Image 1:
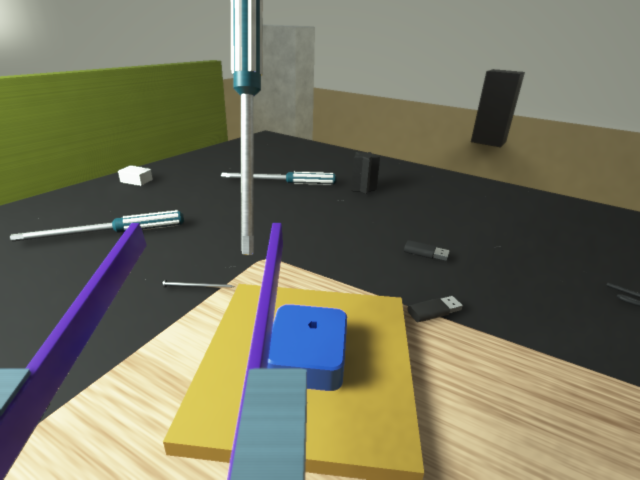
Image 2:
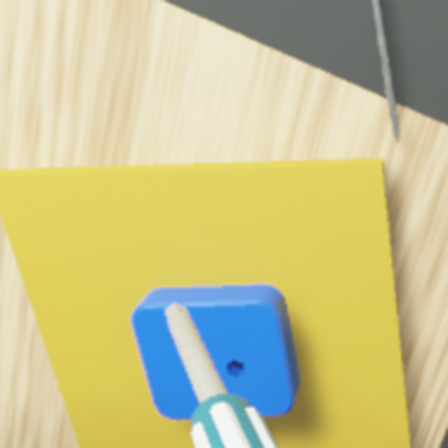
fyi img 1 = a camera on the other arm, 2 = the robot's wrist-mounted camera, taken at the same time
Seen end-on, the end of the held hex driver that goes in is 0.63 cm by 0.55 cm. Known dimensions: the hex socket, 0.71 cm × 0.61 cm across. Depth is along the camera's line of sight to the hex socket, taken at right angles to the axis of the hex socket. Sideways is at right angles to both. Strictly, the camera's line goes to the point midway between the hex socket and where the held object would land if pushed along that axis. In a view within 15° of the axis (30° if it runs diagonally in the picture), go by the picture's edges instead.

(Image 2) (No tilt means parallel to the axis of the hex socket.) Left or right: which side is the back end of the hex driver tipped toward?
Right

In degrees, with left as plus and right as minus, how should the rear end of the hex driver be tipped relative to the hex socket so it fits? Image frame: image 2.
+15°

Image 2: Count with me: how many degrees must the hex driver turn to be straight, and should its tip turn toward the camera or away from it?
15 degrees, toward the camera.

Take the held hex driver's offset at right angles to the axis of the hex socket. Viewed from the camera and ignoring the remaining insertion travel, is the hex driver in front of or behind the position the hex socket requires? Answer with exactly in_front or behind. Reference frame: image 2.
in_front

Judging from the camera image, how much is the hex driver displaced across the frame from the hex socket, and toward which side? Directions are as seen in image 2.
22.6 mm toward the left

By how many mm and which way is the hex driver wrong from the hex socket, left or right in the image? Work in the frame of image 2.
22.6 mm left

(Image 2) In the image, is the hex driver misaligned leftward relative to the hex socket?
Yes
